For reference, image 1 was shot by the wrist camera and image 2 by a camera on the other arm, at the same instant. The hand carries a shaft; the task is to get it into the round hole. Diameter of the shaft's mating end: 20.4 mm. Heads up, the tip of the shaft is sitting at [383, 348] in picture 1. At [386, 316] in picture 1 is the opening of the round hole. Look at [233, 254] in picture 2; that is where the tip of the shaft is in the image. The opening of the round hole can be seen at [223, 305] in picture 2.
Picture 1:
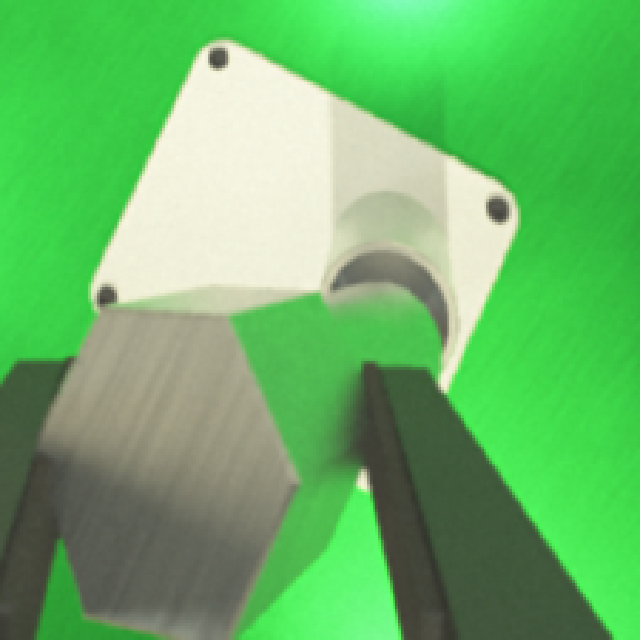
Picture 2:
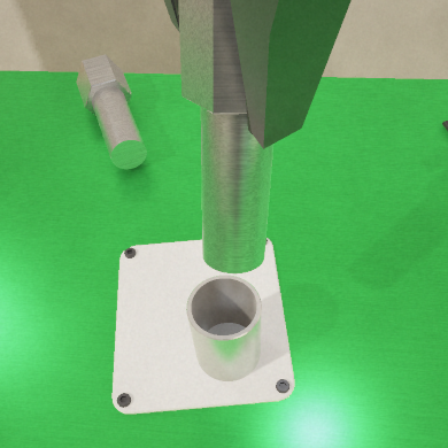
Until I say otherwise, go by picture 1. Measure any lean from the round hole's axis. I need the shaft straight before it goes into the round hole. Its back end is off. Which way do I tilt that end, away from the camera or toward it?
Away from the camera.
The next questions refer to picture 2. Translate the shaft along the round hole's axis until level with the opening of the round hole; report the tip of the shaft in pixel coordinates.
[236, 299]
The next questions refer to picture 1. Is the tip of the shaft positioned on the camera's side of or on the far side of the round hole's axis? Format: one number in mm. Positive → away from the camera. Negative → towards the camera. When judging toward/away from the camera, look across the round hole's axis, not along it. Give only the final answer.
-5.3
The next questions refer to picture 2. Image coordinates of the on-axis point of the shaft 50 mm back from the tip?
[238, 102]
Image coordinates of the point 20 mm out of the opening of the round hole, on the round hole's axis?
[220, 276]
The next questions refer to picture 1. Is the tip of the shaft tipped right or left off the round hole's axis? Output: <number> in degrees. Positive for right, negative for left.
+16
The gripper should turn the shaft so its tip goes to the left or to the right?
So the tip goes to the left.
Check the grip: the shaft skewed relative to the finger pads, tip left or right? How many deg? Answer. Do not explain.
right, 25 degrees
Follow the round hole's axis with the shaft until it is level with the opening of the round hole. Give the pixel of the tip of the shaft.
[386, 287]
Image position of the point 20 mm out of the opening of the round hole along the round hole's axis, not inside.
[384, 359]
